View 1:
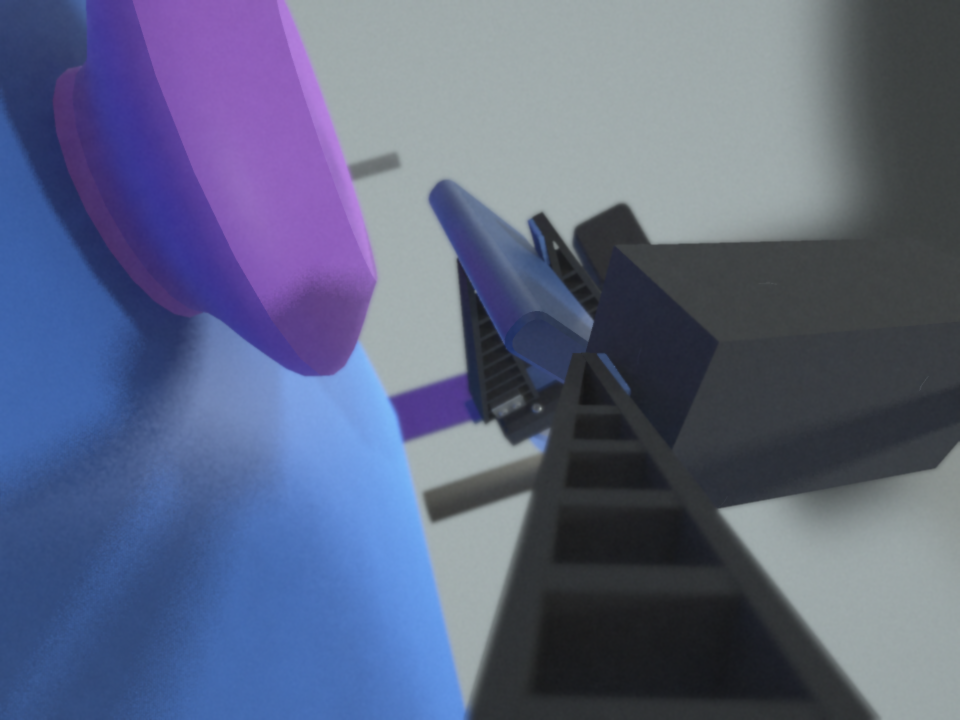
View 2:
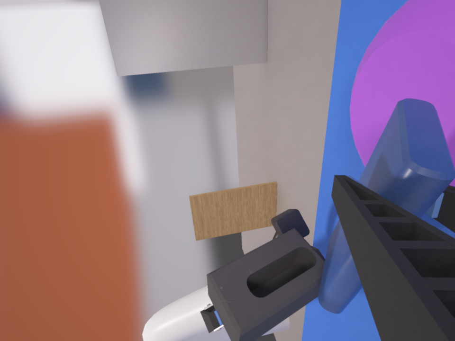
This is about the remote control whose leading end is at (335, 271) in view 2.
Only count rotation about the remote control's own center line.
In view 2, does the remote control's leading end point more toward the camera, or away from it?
away
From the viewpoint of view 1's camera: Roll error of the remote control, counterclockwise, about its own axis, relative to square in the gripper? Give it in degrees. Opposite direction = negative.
25
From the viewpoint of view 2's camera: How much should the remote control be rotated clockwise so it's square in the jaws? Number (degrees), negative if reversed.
-25
